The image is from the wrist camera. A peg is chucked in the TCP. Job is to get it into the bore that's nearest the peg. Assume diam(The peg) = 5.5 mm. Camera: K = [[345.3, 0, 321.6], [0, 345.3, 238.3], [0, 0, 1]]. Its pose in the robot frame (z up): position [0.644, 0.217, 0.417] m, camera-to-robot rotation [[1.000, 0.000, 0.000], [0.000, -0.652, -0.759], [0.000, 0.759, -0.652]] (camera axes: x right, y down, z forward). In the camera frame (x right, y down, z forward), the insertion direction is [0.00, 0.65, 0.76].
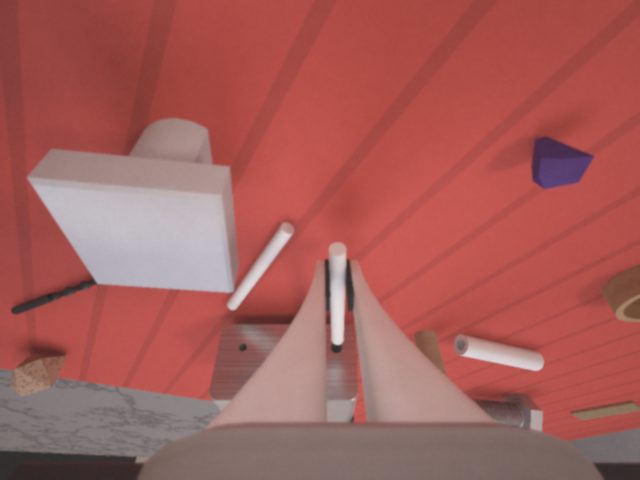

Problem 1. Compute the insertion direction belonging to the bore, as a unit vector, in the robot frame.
[0.00, -1.00, 0.00]
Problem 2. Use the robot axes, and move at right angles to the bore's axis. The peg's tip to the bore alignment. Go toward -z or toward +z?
-z
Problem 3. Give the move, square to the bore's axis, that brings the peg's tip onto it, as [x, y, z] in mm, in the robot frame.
[0.0, 0.0, -2.4]
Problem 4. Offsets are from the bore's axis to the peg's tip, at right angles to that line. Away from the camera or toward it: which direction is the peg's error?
Toward the camera.
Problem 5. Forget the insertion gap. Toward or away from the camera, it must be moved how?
Away from the camera
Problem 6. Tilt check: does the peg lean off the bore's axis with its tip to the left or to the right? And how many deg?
1.9 degrees right
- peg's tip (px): (337, 338)
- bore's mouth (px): (336, 347)
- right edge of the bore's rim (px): (342, 348)
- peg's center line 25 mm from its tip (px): (337, 312)
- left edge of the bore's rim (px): (330, 346)
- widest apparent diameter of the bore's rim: 12 px
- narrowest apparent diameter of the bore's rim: 11 px
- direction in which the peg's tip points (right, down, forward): [0.03, 0.65, 0.76]
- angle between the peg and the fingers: 65.6 degrees
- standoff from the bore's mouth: 15.0 mm
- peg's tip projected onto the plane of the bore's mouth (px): (336, 352)
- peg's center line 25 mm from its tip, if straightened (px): (339, 312)
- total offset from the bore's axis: 2.4 mm
